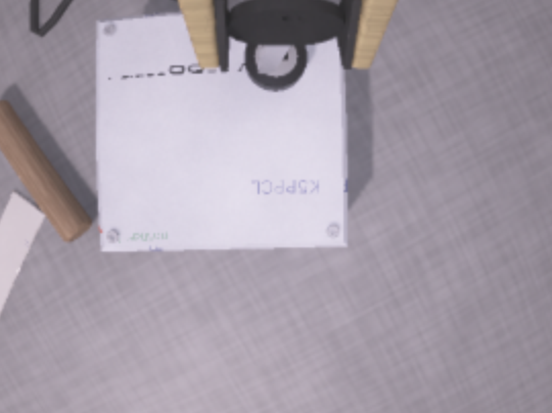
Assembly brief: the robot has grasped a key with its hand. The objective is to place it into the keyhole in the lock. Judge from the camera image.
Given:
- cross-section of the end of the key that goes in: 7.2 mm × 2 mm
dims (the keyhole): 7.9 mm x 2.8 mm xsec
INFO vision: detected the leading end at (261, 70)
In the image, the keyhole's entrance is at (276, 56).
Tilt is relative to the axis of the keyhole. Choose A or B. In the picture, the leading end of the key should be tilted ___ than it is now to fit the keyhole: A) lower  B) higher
B
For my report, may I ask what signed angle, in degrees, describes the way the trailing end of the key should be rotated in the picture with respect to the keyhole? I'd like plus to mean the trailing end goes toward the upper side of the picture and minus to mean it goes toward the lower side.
-2°
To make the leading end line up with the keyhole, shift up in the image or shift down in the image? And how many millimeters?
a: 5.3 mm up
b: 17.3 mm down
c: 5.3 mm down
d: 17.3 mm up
a
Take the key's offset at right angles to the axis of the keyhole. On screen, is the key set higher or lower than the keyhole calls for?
lower
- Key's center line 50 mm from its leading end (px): (290, 13)
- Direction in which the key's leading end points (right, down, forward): [-0.12, -0.11, 0.99]
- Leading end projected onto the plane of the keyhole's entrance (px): (261, 72)
